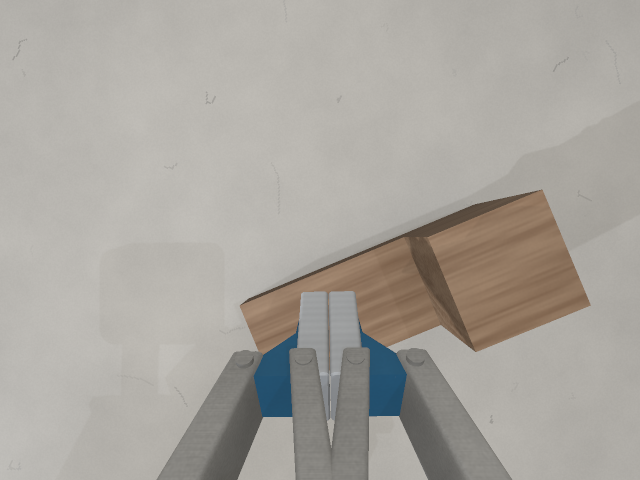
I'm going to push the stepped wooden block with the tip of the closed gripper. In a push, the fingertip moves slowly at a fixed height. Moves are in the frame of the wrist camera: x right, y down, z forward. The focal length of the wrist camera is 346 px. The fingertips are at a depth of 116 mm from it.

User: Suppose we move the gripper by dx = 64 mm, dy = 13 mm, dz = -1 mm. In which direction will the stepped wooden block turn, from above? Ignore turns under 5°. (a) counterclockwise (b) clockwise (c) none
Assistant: a
